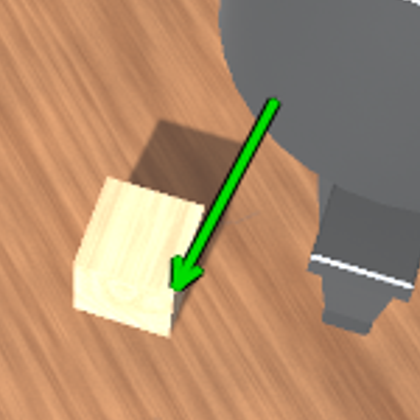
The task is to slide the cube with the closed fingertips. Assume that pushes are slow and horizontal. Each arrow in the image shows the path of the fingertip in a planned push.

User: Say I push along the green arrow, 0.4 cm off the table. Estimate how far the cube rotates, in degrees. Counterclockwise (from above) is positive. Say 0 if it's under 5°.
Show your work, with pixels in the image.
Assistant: The push goes from (273, 103) to (177, 285).
In the image, it goes mostly down.
The center of mass is at (138, 257). Projected to the push's height, it's at (137, 271).
The push's line passes right of the center of mass.
Pushing down, right of the center of mass, turns it clockwise.
Answer: -57
